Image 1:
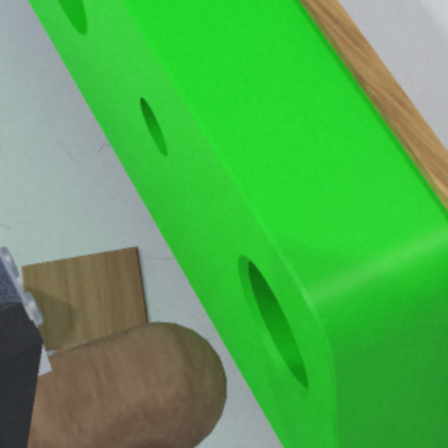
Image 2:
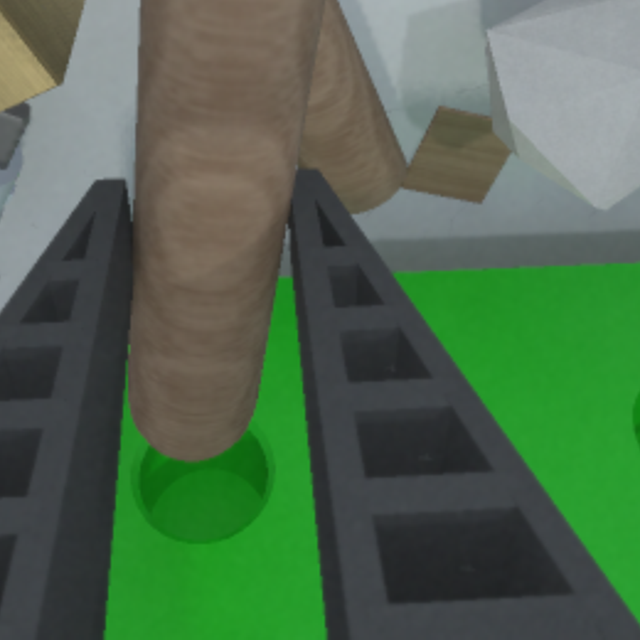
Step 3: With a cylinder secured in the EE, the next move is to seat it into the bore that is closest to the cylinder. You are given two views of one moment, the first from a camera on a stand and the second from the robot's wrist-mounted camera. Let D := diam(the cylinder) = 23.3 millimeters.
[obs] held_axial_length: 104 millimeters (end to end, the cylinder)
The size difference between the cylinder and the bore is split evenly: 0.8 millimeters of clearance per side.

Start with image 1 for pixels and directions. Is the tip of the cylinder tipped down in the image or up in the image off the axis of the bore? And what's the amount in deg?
Down, 6 degrees

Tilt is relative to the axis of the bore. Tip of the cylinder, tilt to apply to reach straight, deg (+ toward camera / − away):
-4°
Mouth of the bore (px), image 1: (272, 326)
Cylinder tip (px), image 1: (222, 367)
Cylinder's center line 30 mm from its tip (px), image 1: (56, 425)
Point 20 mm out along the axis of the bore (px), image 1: (169, 375)
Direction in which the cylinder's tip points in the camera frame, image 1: [0.93, -0.30, 0.20]
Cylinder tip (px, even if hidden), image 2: (189, 426)
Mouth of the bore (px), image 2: (203, 468)
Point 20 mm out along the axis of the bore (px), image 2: (197, 405)
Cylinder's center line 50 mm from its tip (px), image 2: (208, 232)
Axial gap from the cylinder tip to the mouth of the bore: 11.0 mm
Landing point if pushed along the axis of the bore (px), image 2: (192, 460)
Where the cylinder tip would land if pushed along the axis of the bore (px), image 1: (278, 341)
